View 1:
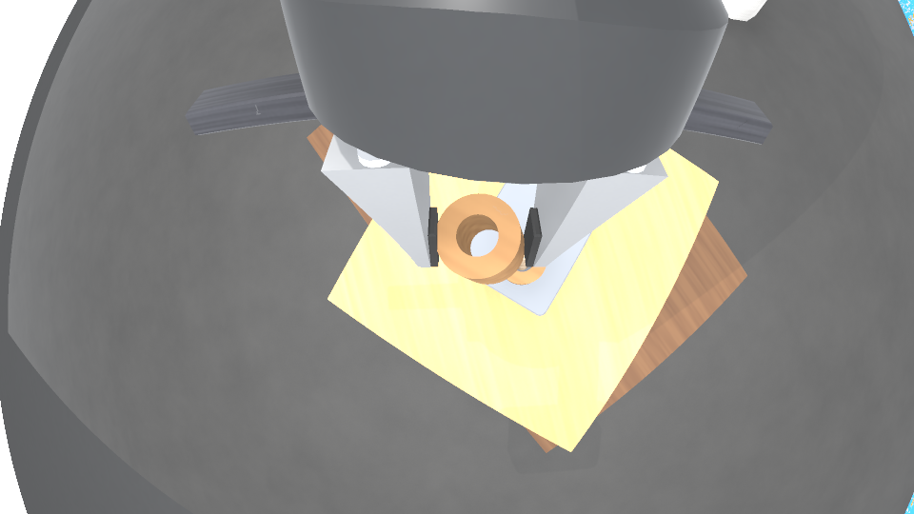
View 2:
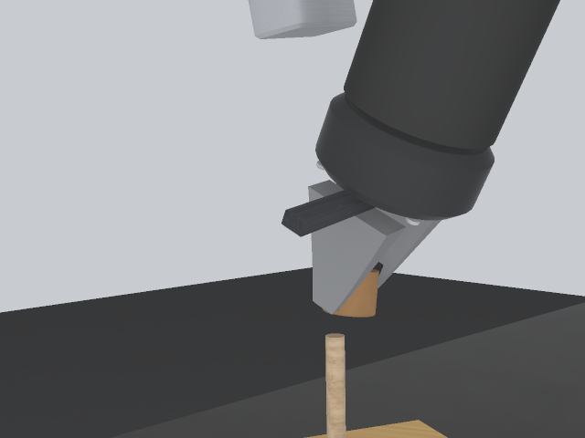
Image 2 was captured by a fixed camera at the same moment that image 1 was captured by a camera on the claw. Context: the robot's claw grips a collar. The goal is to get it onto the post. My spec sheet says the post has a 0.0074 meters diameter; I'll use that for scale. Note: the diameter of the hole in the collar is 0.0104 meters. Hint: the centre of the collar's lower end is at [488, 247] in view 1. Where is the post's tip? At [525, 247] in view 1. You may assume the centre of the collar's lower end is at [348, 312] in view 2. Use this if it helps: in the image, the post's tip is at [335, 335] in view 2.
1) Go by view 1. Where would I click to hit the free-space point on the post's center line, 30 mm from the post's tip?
[528, 232]

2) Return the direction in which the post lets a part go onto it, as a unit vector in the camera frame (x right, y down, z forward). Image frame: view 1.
[0.15, 0.09, 0.98]

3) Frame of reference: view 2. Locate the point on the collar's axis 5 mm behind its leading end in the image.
[349, 299]

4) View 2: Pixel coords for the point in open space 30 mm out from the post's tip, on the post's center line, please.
[334, 258]

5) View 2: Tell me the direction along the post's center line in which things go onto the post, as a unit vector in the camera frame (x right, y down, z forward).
[0.02, 1.00, 0.07]

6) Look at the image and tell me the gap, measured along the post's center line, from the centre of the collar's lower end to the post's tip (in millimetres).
7.3 mm

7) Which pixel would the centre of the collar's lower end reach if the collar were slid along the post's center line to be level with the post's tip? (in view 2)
[348, 330]

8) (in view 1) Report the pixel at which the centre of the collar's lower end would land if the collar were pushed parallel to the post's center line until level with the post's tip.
[490, 250]

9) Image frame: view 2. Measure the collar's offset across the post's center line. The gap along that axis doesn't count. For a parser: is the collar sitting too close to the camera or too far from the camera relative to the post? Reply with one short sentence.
It is too far from the camera.

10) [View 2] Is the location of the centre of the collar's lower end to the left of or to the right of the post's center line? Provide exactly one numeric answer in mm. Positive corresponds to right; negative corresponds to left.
5.5

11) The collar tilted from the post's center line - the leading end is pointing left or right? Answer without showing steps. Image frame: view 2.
Left

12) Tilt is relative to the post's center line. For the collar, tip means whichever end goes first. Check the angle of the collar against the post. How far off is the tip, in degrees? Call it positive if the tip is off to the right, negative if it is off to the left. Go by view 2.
-6°

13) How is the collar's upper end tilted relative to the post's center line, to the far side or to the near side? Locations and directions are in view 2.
Far side
